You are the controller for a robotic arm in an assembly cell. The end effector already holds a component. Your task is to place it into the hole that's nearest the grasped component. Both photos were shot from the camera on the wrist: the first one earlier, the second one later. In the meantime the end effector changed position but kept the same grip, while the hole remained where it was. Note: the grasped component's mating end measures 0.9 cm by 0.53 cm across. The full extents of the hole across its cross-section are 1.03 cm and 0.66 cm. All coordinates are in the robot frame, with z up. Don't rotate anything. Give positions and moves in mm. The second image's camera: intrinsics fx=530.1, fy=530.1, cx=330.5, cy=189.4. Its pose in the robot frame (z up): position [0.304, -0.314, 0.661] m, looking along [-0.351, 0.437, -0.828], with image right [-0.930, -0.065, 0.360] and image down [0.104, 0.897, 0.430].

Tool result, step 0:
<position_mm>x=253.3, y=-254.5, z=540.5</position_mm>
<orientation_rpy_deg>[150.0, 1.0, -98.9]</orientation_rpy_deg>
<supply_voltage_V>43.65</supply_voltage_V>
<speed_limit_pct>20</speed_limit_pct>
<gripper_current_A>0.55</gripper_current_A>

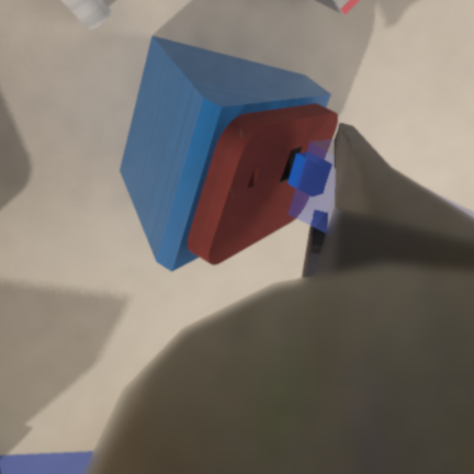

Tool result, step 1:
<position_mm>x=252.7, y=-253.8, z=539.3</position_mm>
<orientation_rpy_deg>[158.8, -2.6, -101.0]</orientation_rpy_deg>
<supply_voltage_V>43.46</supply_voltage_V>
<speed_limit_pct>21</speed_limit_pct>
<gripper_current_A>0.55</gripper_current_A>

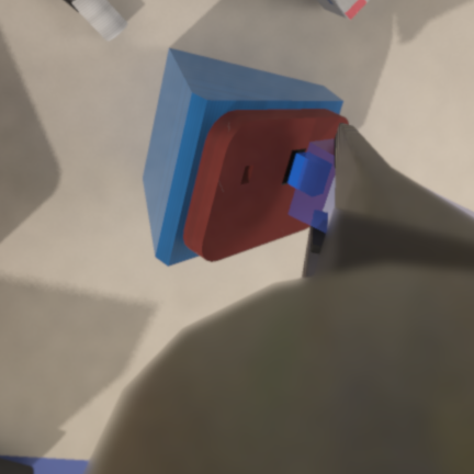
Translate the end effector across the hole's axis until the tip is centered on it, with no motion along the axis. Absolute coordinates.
x=249.8, y=-251.0, z=536.9
